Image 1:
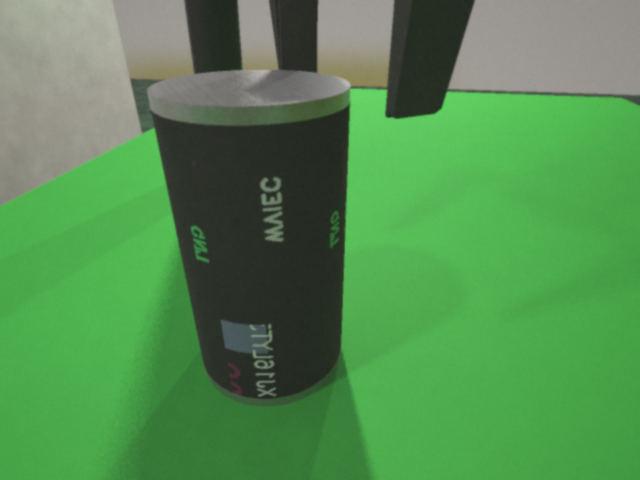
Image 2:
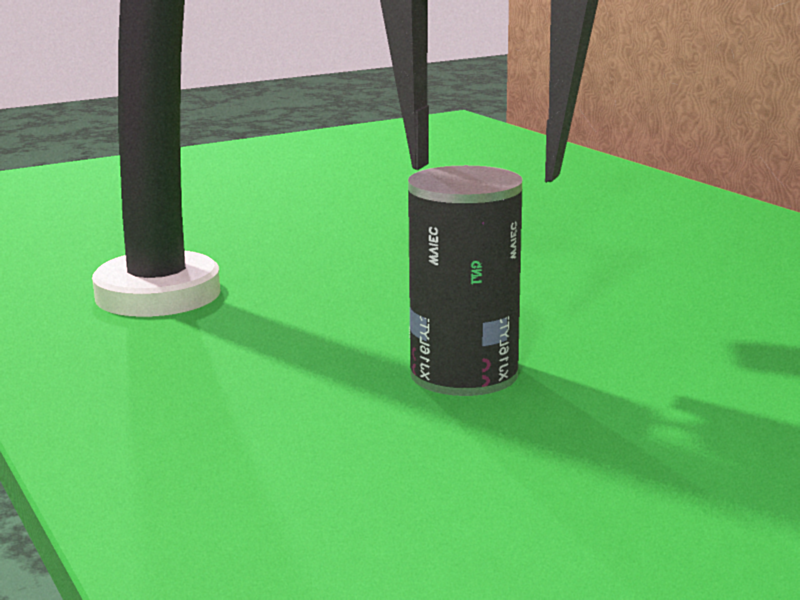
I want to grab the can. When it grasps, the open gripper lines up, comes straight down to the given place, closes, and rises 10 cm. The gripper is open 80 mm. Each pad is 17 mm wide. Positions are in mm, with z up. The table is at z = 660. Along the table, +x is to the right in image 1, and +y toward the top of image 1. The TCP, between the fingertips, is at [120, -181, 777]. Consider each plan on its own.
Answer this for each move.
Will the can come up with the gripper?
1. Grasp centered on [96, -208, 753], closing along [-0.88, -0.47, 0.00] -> Yes.
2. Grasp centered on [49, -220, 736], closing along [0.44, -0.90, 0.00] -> No.
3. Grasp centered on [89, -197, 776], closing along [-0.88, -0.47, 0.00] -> Yes.
